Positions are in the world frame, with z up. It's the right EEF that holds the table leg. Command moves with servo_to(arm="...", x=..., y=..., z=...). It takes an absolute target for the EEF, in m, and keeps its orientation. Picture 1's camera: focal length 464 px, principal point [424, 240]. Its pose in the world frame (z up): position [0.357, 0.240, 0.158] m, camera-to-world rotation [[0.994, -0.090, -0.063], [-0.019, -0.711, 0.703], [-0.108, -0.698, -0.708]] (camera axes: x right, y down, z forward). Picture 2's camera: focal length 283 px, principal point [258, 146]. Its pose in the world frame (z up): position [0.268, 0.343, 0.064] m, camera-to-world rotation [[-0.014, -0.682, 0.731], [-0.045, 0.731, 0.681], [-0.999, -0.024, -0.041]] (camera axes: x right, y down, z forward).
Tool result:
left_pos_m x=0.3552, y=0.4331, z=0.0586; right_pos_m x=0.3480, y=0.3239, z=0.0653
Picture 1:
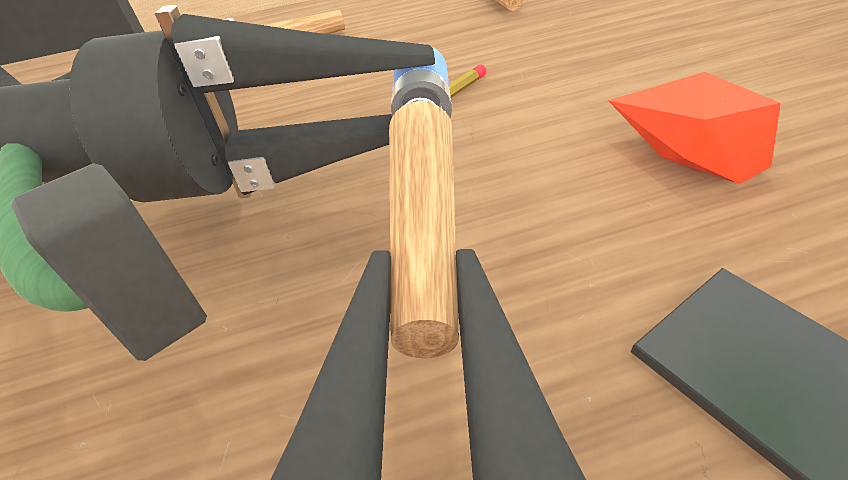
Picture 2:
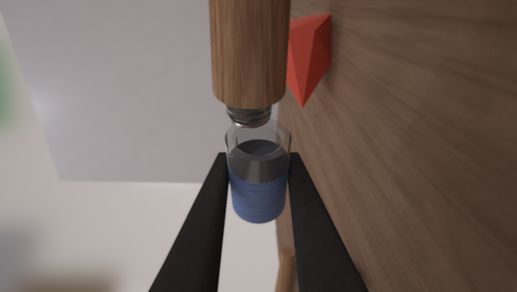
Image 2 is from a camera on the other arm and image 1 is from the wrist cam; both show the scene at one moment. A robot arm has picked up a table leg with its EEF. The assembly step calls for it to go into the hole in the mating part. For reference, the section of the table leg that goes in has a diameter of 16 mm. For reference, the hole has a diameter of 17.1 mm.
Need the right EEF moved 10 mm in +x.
servo_to(arm="right", x=0.3580, y=0.3239, z=0.0653)
